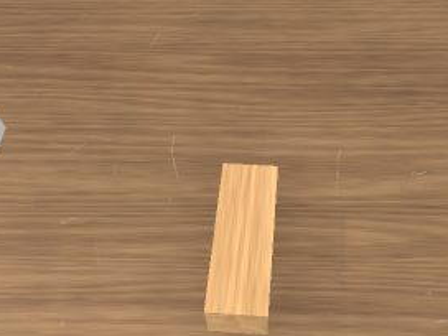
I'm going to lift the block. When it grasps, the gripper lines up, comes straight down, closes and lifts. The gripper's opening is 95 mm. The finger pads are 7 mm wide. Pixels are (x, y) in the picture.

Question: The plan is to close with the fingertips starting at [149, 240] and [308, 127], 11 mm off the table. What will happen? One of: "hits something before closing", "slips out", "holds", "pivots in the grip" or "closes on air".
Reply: slips out
